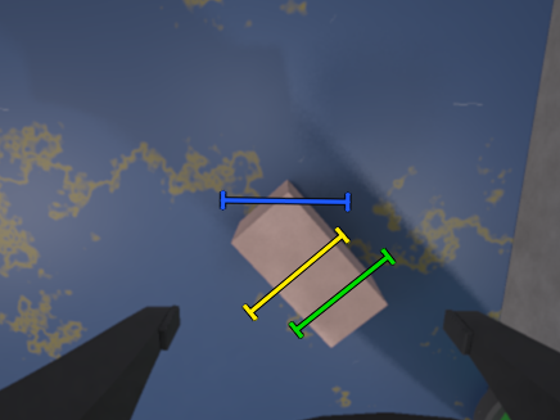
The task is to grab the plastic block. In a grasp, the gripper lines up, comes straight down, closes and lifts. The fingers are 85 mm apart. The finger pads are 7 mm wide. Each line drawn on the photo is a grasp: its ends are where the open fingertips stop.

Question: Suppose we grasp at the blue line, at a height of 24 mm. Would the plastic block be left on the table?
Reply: Yes.
